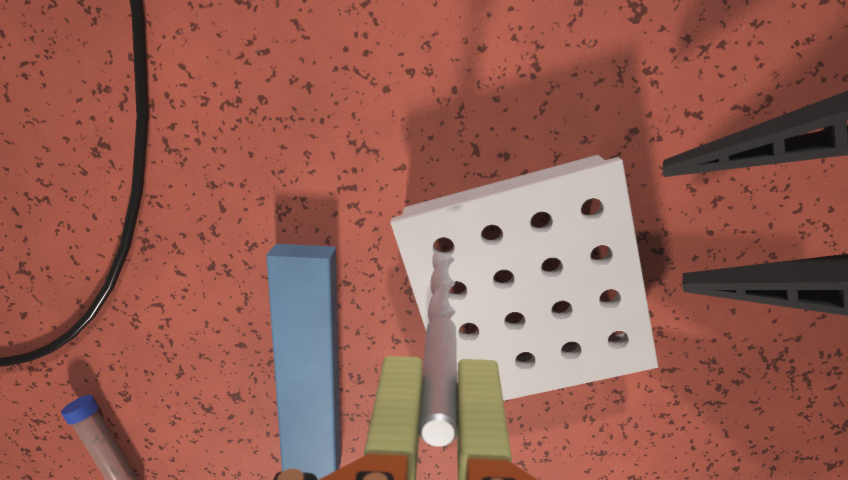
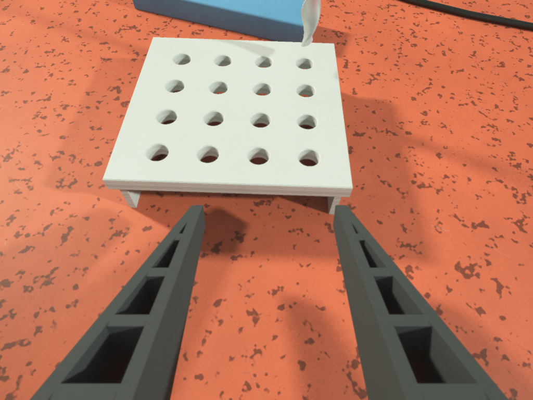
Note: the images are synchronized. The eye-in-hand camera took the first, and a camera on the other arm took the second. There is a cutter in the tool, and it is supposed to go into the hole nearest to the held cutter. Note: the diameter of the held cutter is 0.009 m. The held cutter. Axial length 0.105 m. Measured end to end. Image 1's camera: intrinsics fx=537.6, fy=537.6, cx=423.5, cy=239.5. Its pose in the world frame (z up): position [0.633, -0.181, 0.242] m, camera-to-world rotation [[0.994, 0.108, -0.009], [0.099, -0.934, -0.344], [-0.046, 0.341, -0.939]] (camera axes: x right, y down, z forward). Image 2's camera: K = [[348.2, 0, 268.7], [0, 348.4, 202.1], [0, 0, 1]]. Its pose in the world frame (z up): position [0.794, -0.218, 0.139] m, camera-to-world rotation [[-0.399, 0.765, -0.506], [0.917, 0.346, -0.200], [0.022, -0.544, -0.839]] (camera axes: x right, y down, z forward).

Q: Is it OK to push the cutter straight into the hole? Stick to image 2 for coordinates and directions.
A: Yes. It's lined up and straight, so slide it straight in.
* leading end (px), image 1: (443, 257)
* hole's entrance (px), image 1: (443, 247)
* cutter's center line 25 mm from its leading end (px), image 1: (442, 283)
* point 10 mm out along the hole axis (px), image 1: (443, 256)
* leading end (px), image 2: (307, 42)
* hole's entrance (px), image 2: (304, 63)
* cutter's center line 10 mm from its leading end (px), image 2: (309, 22)
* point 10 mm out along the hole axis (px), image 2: (306, 45)
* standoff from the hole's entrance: 12 mm
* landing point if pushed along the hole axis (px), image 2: (304, 63)
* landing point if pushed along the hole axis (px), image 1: (443, 247)
